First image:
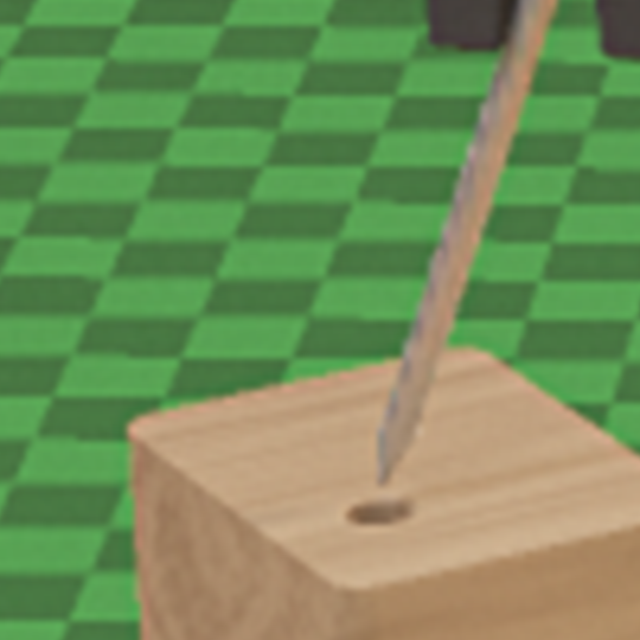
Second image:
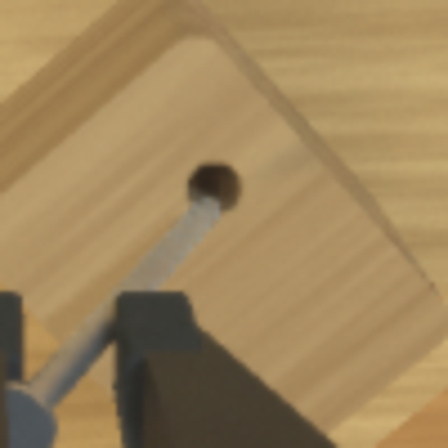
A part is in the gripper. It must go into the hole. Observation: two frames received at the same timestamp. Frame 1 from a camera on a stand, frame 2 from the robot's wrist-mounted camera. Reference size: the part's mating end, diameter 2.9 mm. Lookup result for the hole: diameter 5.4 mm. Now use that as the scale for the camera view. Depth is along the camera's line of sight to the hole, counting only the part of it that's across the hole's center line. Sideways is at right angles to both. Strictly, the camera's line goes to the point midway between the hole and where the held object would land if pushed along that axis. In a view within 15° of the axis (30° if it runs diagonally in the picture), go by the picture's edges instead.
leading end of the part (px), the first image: x=380, y=484
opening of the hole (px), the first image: x=378, y=509
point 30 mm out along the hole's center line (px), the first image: x=361, y=150
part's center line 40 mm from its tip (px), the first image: x=524, y=39
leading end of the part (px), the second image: x=216, y=200
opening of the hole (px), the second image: x=215, y=189
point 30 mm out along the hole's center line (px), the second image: x=252, y=284
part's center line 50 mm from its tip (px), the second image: x=65, y=368
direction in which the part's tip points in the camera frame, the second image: [0.33, -0.26, 0.91]
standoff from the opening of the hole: 1.9 mm
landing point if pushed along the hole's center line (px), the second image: x=214, y=195
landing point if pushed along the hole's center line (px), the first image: x=382, y=506
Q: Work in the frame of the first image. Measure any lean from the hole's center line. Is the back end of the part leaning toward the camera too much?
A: Yes
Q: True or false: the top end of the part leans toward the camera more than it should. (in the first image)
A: True
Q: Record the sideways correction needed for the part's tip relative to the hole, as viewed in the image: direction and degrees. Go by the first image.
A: Right, 18.3°
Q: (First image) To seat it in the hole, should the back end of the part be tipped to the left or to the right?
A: left
